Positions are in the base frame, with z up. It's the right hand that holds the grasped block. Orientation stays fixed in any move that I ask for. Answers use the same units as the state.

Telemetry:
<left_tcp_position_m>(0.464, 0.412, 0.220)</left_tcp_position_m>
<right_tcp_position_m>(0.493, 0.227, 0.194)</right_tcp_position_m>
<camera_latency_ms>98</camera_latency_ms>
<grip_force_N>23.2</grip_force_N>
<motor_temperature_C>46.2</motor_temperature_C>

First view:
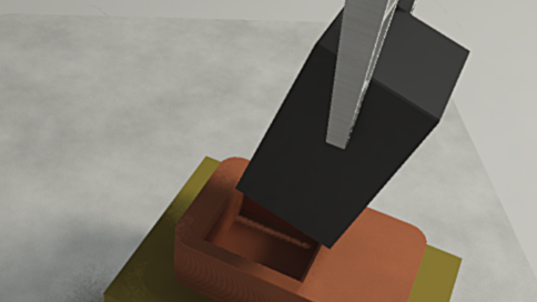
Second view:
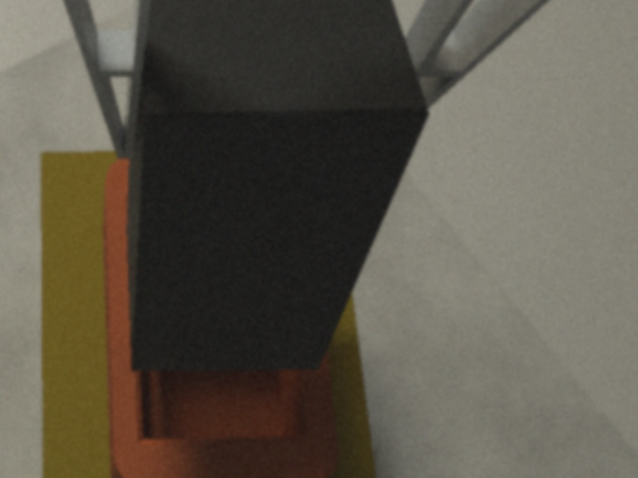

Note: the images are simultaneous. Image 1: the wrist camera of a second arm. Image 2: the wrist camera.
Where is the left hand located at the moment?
(0.464, 0.412, 0.220)
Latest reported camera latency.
98 ms
